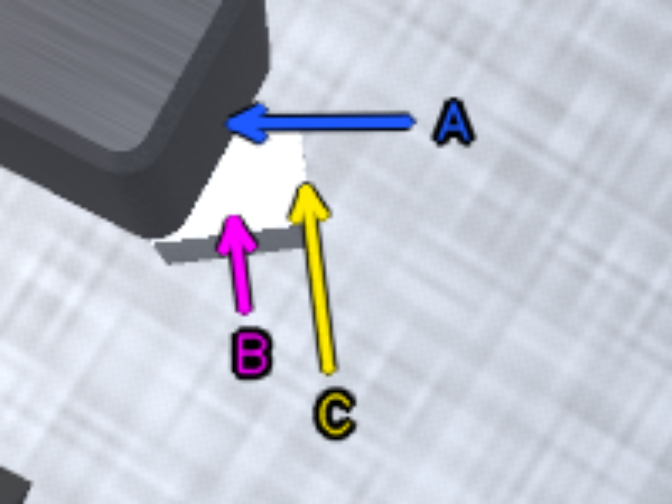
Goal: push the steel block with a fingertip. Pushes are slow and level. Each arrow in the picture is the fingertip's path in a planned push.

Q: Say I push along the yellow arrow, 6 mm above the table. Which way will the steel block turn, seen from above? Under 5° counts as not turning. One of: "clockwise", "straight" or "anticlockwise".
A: anticlockwise
